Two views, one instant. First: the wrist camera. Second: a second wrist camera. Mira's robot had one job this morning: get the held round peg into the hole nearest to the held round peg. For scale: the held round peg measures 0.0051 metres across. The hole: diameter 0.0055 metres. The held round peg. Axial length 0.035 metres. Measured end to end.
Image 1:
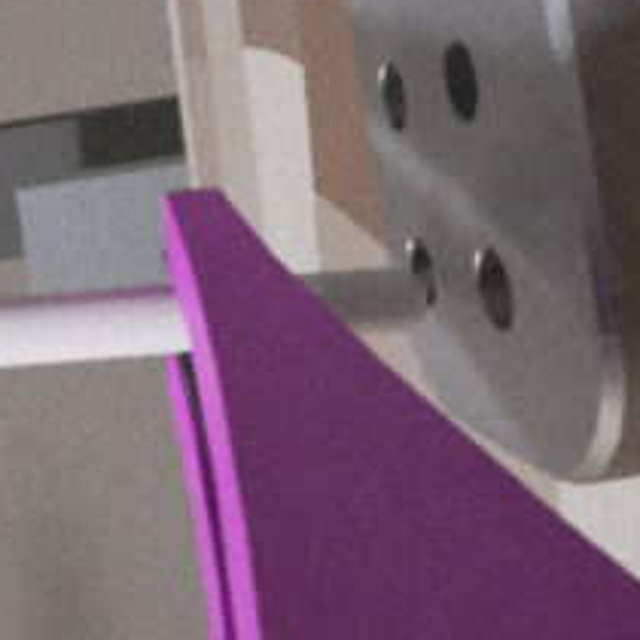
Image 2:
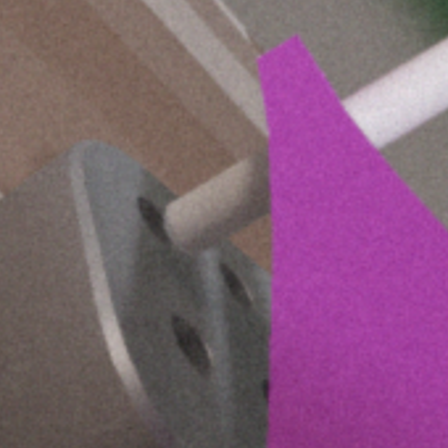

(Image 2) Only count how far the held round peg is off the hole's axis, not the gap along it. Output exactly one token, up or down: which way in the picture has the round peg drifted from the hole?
down

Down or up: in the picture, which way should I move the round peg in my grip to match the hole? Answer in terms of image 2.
up

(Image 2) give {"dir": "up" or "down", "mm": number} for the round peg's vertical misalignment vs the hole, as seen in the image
{"dir": "down", "mm": 1.9}

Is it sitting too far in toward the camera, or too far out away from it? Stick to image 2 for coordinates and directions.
Too far in toward the camera

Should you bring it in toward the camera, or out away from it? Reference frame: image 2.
Out away from it

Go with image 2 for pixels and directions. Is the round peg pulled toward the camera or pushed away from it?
pulled

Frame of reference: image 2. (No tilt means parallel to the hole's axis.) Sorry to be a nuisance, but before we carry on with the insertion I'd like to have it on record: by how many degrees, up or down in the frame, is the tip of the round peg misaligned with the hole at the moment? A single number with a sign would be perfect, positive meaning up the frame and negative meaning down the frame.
+4°

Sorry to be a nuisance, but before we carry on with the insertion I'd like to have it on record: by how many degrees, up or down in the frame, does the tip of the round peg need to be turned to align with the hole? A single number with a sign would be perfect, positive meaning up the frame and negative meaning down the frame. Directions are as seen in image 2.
-4°

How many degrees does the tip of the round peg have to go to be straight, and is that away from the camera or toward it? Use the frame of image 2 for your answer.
3°, away from the camera
